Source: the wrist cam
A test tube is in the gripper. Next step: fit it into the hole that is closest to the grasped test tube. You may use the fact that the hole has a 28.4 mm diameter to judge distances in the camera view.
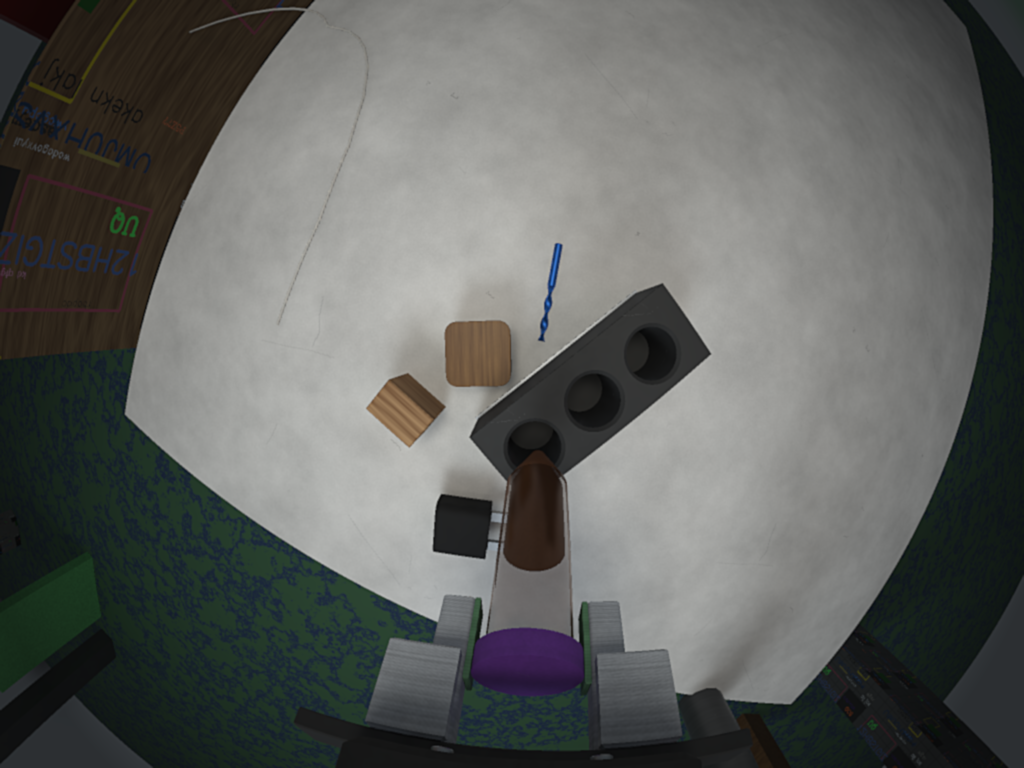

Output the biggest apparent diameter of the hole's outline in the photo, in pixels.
55 px
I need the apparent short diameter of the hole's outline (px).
52 px
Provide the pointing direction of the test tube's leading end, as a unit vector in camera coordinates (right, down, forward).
[0.07, -0.43, 0.90]
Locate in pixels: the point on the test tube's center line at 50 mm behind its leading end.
[535, 530]
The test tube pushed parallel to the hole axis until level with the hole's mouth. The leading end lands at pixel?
[536, 448]
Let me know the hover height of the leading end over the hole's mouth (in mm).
13.6 mm
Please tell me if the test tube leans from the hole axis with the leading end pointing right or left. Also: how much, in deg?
Right, 7°
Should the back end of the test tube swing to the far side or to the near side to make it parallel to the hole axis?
Near side
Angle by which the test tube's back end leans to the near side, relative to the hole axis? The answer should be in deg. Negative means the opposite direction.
-18
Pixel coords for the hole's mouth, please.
[534, 448]
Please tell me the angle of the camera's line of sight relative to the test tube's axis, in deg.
36°
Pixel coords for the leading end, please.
[537, 456]
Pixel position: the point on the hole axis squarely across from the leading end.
[535, 456]
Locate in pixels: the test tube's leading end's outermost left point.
[531, 456]
